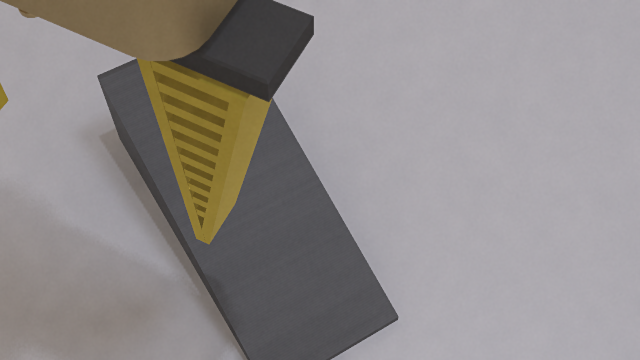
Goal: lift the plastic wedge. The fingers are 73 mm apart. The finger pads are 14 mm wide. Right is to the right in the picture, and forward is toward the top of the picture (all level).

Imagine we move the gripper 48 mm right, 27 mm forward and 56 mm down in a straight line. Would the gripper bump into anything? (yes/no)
yes
